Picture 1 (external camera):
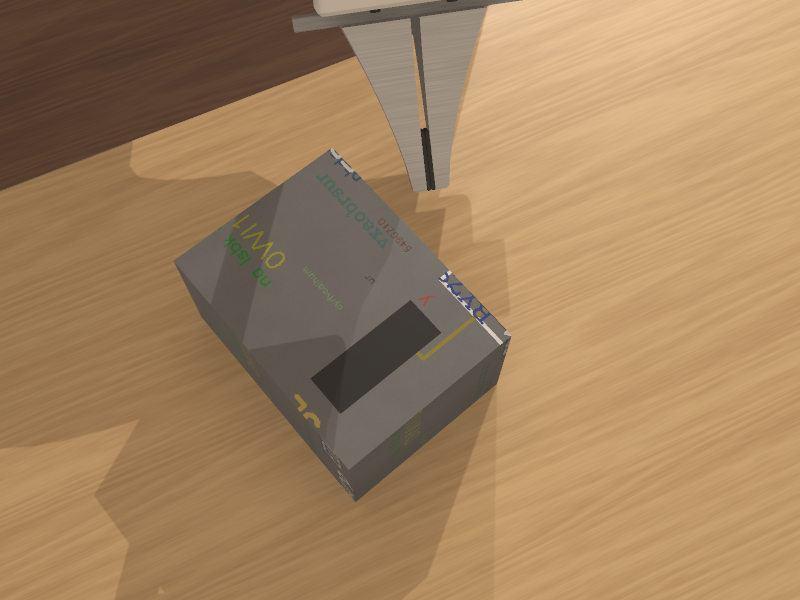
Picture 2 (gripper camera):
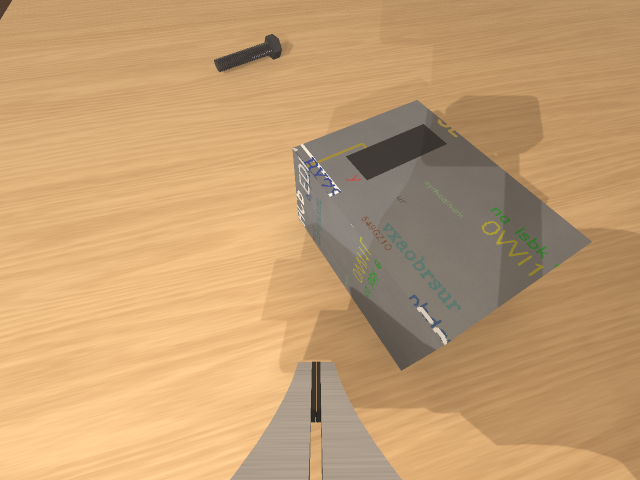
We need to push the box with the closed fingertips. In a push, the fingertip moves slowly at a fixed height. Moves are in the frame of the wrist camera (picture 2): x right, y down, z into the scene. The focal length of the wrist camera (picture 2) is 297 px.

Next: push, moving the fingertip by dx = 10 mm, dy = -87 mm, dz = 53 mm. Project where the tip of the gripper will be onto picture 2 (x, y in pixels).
(332, 202)

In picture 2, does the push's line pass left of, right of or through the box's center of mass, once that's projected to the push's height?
Left of it

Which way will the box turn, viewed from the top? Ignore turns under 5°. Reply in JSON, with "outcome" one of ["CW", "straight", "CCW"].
{"outcome": "CW"}
